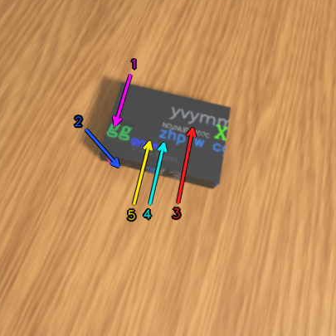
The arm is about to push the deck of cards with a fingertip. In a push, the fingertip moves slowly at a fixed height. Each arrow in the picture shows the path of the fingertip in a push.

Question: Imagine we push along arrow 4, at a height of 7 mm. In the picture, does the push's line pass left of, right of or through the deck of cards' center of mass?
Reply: Through it

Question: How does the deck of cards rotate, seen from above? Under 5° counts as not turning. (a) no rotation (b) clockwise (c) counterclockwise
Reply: a
